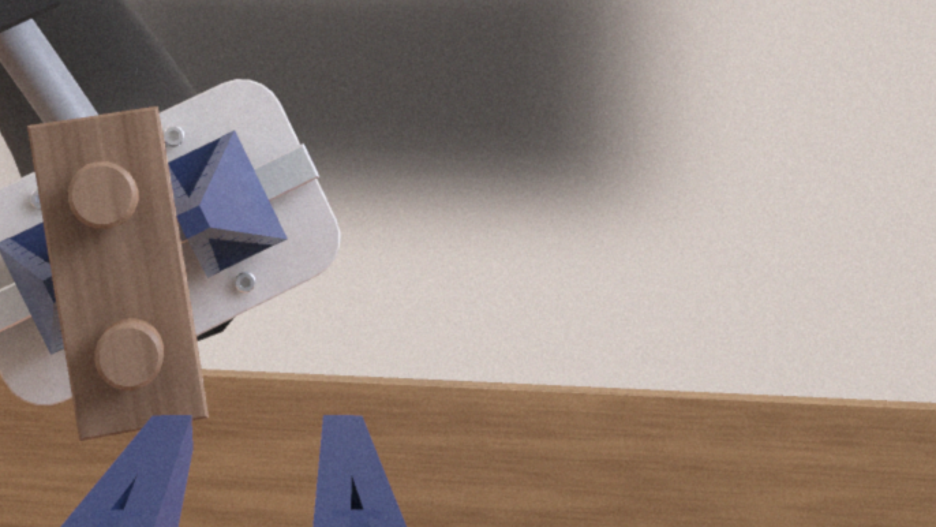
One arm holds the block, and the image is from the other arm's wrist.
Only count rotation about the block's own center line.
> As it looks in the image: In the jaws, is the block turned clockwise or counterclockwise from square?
clockwise
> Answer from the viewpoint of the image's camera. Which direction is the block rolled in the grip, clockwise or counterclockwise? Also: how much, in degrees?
16.7 degrees clockwise
